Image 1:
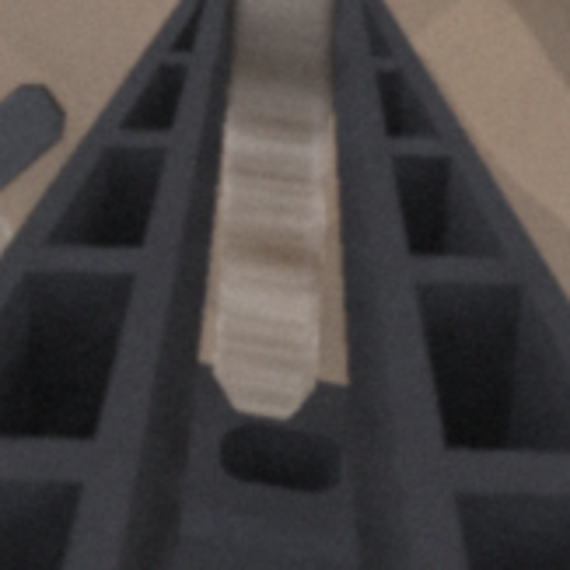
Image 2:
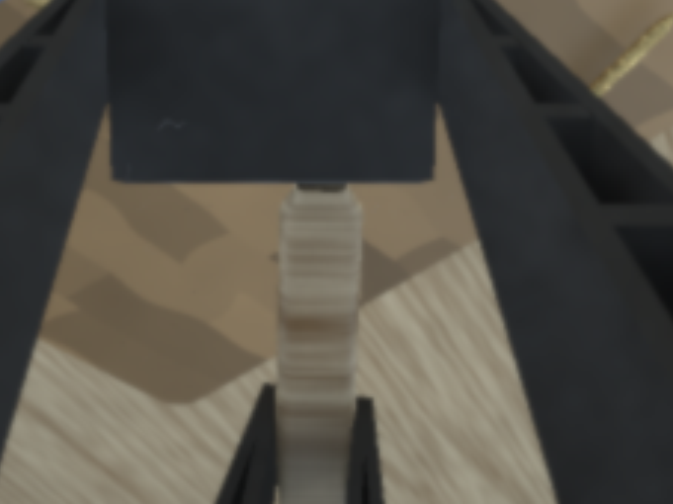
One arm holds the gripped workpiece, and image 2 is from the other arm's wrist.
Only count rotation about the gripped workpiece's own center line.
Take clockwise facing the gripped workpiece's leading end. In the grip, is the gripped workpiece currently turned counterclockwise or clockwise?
counterclockwise

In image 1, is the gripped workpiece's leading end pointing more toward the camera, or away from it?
away

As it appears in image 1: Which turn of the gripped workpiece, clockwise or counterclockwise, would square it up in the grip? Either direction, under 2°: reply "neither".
counterclockwise
